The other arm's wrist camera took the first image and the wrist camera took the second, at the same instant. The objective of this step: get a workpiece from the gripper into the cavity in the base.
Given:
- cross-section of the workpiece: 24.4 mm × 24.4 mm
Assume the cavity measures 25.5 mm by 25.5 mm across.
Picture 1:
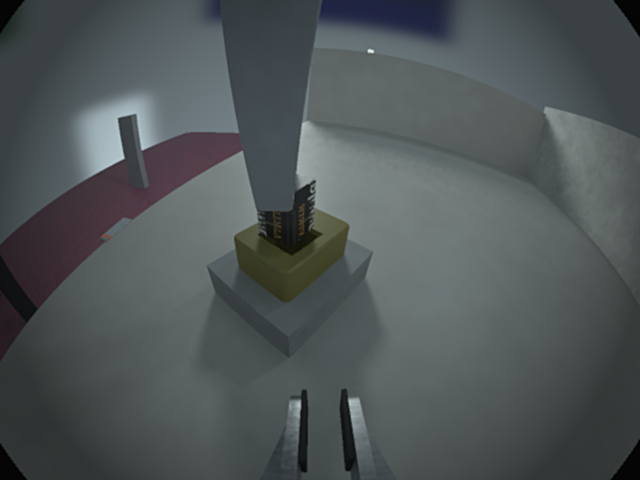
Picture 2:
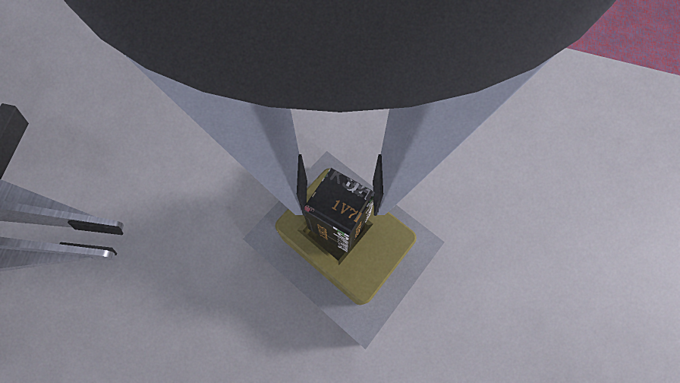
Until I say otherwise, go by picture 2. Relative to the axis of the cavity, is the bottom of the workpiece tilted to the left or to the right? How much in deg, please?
1° right
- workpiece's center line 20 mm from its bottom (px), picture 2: [339, 210]
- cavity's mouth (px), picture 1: [290, 234]
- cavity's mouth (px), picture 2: [335, 226]
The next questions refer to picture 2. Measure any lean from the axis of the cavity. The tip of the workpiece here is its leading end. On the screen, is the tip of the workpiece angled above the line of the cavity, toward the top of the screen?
No
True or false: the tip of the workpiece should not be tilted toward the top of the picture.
False
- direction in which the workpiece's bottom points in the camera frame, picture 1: [-0.05, 0.79, 0.62]
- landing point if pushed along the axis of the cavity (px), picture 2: [339, 222]
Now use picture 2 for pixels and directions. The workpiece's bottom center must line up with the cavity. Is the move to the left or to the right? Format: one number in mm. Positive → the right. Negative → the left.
-2.2
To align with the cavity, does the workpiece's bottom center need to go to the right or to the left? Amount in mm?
2.2 mm left
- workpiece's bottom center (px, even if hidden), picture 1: [286, 229]
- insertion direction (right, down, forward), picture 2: [-0.02, 0.34, 0.94]
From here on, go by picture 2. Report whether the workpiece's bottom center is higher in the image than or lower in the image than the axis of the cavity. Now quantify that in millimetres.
2.3 mm higher
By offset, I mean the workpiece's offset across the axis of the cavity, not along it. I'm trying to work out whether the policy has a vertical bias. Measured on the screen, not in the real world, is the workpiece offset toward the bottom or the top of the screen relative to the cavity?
Top
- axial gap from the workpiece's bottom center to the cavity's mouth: 1.7 mm
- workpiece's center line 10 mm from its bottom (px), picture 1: [286, 216]
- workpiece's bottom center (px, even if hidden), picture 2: [339, 222]
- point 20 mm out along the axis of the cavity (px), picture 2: [335, 217]
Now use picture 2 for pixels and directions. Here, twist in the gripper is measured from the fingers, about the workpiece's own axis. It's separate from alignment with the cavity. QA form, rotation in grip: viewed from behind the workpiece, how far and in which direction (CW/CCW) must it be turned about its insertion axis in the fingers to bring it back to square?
31° CCW
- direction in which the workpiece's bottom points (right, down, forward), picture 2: [0.00, 0.37, 0.93]
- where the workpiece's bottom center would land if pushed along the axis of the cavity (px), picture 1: [286, 232]
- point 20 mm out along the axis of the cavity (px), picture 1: [291, 206]
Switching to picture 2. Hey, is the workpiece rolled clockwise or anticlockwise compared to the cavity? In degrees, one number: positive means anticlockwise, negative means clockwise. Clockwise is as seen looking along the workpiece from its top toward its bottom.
9
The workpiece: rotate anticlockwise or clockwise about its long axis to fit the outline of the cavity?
clockwise
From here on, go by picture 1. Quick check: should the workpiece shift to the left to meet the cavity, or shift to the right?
It should shift to the right.
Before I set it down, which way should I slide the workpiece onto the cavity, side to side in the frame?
Right
